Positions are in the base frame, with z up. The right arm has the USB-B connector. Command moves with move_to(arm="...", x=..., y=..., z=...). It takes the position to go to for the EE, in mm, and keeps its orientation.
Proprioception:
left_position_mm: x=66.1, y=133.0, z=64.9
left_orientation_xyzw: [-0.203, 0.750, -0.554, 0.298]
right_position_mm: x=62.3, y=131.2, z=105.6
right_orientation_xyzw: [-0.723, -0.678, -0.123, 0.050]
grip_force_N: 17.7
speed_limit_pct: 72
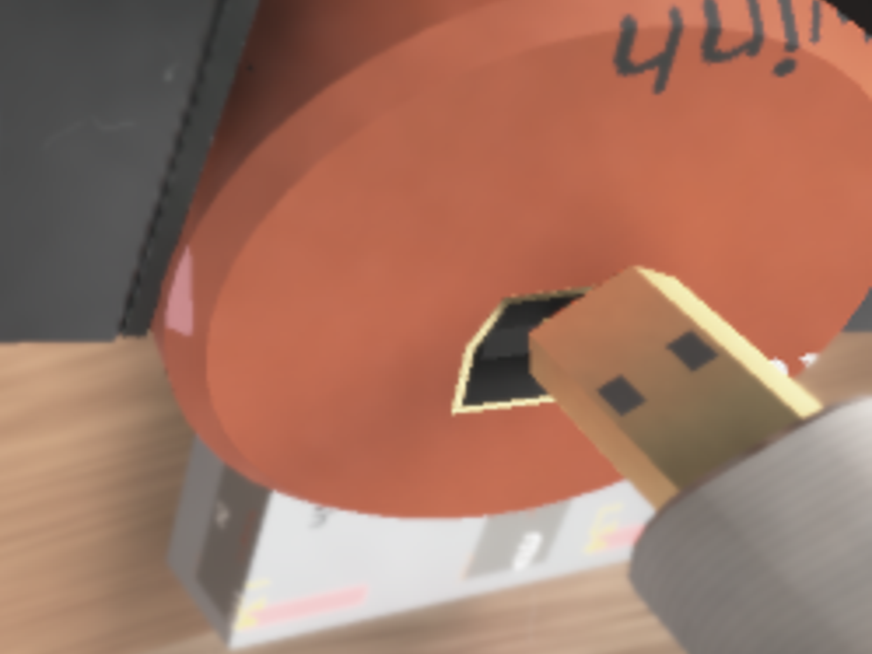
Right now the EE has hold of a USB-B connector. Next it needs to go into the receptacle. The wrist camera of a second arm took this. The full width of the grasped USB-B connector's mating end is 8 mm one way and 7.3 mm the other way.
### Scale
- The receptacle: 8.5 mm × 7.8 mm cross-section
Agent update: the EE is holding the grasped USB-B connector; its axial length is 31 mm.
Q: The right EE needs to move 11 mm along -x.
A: move_to(arm="right", x=51.3, y=131.2, z=105.6)
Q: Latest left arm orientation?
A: [-0.203, 0.750, -0.554, 0.298]
